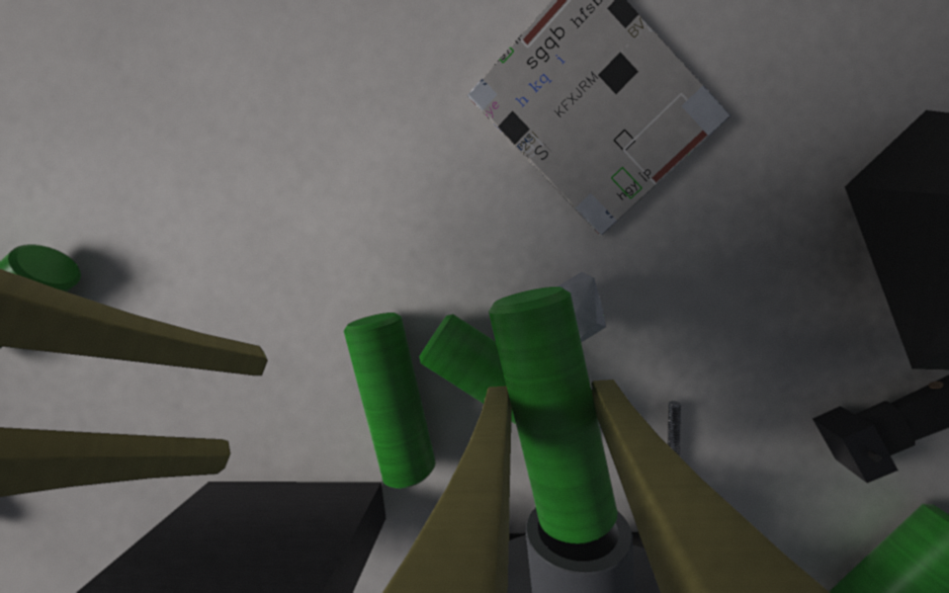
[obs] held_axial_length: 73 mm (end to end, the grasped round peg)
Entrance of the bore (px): (577, 528)
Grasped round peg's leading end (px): (578, 517)
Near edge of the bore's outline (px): (579, 561)
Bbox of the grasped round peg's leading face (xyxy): [546, 496, 611, 543]
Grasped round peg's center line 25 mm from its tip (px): (561, 445)
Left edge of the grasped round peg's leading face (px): (546, 520)
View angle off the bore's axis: 49°
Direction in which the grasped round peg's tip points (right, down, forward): [0.24, 0.96, 0.12]
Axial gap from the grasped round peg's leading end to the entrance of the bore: 0.0121 m
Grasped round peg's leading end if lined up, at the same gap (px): (574, 497)
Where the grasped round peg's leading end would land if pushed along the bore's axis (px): (580, 551)

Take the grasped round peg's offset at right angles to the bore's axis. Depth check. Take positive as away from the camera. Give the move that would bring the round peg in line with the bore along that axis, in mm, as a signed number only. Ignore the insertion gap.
+9.5

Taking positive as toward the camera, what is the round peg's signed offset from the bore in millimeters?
+9.5 mm

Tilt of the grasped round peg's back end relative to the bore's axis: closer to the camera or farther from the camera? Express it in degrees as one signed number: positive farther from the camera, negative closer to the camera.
1

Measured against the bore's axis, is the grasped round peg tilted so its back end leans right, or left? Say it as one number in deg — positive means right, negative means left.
-8
